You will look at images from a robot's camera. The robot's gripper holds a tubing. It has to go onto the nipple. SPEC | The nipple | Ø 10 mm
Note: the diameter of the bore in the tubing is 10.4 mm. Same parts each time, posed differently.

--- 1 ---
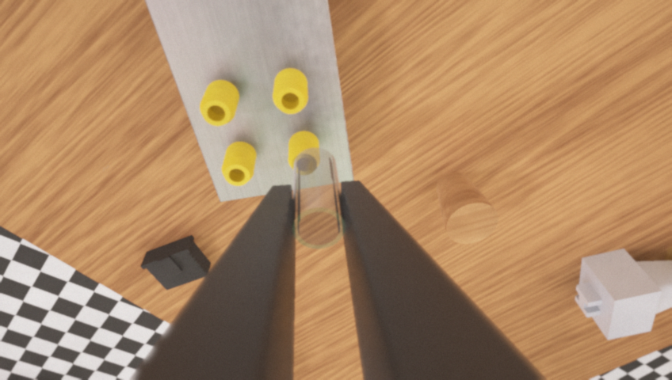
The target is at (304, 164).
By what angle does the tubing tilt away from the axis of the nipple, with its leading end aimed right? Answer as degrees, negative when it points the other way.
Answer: 0

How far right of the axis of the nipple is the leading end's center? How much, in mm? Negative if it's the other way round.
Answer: 3.3

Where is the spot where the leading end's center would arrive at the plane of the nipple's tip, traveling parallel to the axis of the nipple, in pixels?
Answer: (315, 162)

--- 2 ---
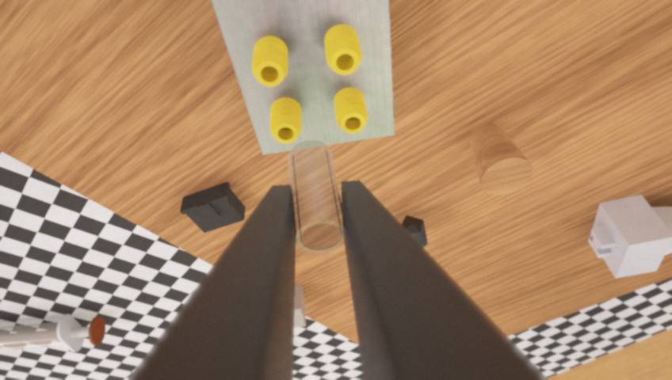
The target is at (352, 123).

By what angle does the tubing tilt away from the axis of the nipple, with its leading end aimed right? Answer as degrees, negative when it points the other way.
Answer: -3

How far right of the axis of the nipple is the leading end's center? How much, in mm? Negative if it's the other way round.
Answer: -14.0

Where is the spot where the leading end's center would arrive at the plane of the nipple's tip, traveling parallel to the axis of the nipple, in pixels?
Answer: (308, 135)

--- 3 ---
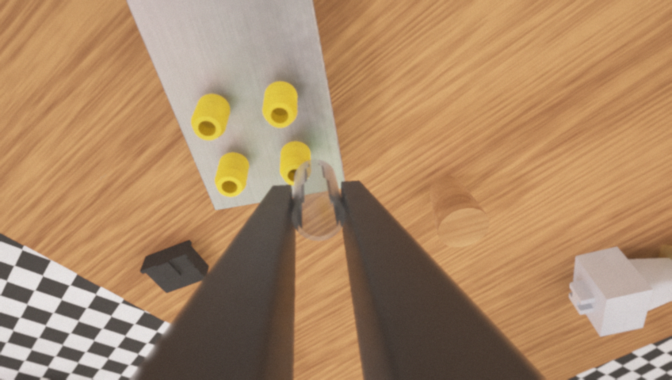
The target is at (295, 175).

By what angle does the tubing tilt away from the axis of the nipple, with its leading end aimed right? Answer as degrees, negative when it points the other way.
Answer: 0

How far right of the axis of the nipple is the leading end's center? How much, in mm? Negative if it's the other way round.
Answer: 6.1

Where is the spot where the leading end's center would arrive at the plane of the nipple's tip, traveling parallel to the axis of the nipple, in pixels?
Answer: (315, 175)

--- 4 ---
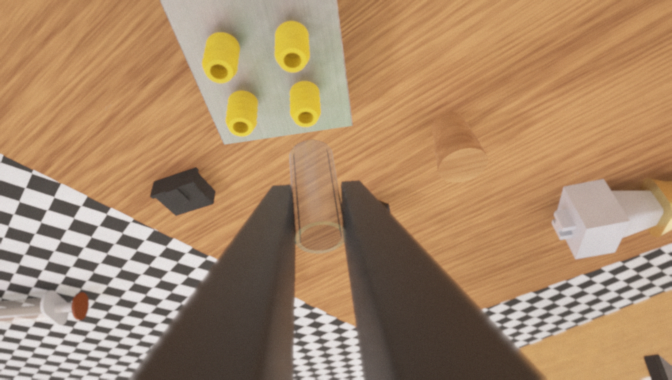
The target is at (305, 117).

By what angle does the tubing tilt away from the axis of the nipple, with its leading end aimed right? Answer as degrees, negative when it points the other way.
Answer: -2

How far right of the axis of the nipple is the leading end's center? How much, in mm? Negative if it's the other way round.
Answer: 1.0

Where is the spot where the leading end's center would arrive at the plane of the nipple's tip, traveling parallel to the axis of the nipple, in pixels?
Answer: (309, 120)
